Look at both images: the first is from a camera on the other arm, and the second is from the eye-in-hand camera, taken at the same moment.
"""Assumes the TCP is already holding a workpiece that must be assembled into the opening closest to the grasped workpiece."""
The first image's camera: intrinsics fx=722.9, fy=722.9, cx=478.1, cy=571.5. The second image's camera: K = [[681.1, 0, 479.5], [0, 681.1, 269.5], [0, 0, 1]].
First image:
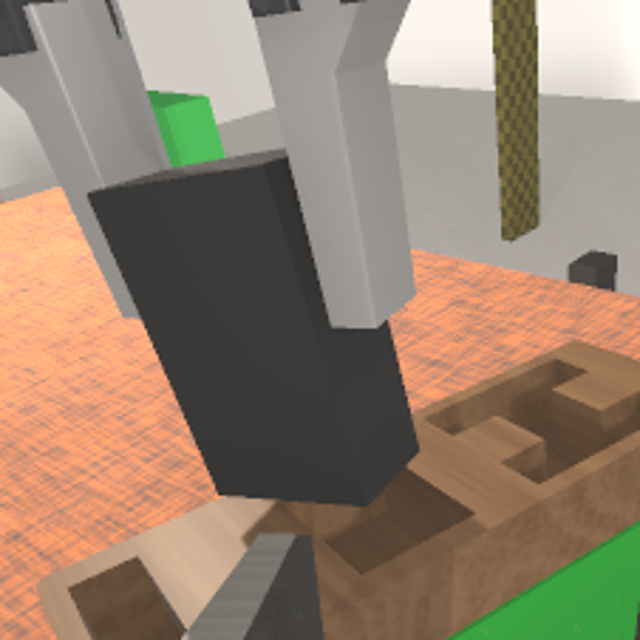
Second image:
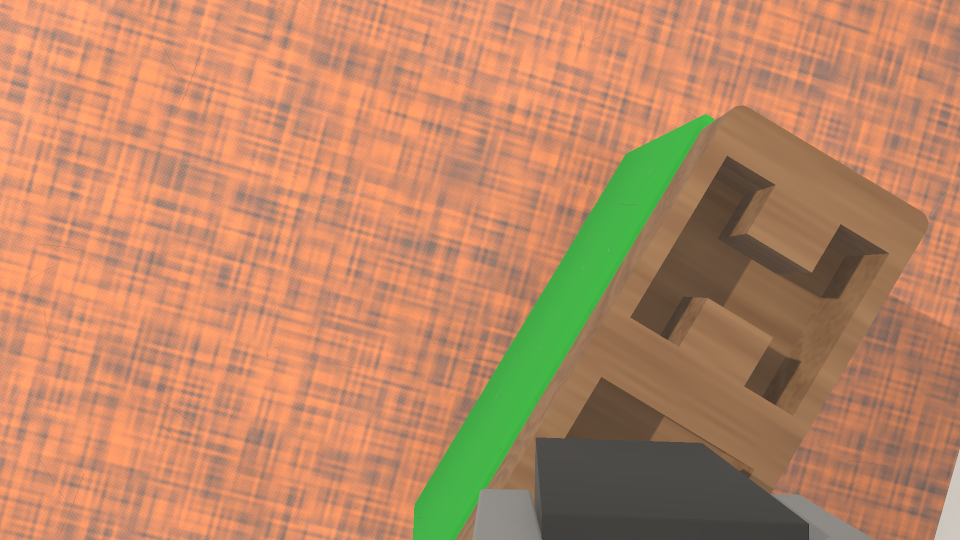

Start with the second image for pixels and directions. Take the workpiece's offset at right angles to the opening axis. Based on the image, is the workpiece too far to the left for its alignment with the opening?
Yes
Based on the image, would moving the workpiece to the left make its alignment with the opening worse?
Yes
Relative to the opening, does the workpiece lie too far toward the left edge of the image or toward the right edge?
It lies too far toward the left edge.
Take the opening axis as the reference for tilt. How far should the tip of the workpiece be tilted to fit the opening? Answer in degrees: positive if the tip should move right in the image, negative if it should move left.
-4°
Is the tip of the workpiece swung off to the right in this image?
Yes.
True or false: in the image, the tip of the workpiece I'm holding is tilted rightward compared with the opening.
True
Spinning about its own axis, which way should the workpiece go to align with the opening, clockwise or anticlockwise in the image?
It should go clockwise.
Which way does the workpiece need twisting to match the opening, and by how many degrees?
Clockwise, 30°
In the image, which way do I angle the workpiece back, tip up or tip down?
Tip up
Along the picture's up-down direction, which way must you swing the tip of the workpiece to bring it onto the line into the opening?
Upward
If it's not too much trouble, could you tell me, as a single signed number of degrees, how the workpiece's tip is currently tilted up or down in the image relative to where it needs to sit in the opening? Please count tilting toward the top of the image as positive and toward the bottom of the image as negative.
-2°
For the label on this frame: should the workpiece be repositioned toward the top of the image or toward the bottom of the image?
Top
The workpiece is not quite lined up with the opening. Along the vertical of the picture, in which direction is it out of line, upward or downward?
Downward
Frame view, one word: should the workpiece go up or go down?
up
